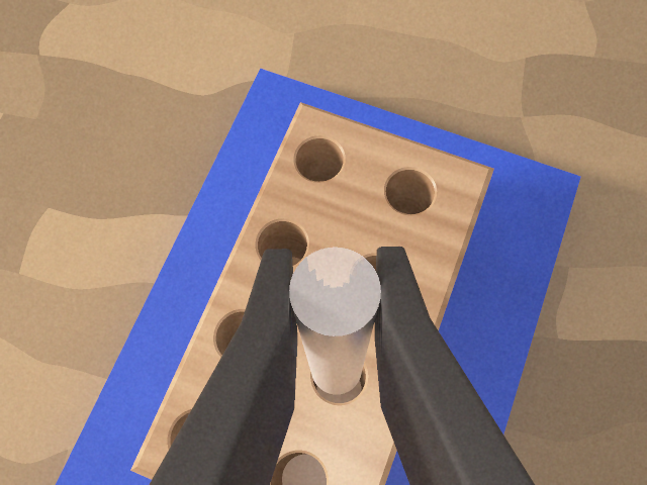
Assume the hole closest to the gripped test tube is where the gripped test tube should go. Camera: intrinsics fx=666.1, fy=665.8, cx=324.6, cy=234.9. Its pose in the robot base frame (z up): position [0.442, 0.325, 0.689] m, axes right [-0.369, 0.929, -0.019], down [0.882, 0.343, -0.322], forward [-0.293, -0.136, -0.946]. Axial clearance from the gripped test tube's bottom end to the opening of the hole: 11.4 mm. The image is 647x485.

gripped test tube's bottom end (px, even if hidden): (336, 369)
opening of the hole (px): (339, 375)
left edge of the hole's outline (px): (312, 375)
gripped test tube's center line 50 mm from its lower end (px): (335, 334)
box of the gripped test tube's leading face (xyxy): [314, 347, 358, 392]
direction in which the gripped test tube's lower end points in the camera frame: [0.02, 0.32, 0.95]
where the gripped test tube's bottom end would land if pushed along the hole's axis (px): (336, 374)
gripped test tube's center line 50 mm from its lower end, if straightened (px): (335, 335)
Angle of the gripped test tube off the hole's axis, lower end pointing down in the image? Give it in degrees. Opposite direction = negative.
0
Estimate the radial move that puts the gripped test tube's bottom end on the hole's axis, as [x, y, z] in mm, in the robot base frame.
[0.0, 0.8, 0.0]
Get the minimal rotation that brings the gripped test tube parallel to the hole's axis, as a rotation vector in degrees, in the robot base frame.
[0, 0, 0]
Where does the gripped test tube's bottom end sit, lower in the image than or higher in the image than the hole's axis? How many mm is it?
higher, 0.3 mm
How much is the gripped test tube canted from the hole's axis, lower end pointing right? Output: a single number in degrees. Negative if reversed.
0
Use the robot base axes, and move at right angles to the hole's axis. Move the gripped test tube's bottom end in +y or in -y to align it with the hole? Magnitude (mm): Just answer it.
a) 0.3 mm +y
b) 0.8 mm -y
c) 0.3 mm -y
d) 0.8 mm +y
d
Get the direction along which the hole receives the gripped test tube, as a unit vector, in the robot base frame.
[0.00, 0.00, -1.00]
